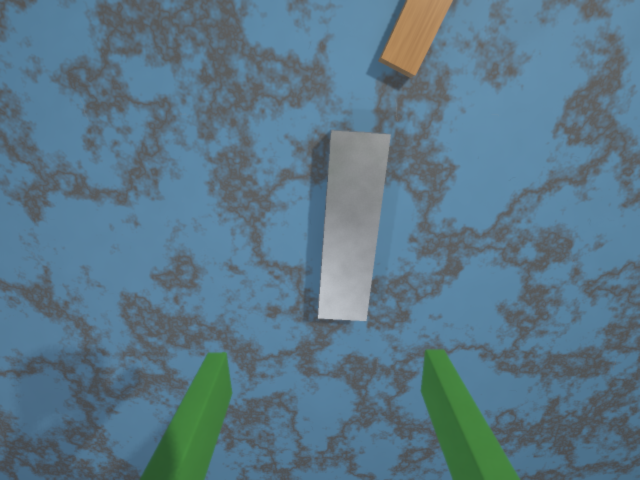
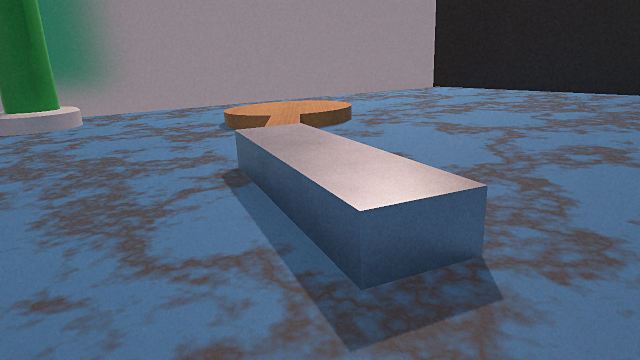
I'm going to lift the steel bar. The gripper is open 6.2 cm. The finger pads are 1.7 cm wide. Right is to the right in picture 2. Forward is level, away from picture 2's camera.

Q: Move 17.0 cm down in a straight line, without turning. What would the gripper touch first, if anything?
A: The steel bar
